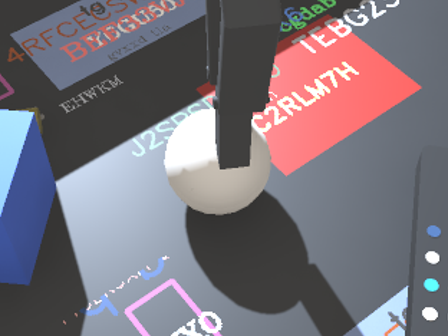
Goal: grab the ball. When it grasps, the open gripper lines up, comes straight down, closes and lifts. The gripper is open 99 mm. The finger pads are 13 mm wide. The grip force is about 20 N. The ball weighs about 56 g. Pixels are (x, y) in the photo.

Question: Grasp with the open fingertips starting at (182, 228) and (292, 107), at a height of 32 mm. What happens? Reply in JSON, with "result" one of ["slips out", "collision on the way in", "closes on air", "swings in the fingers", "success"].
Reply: {"result": "success"}
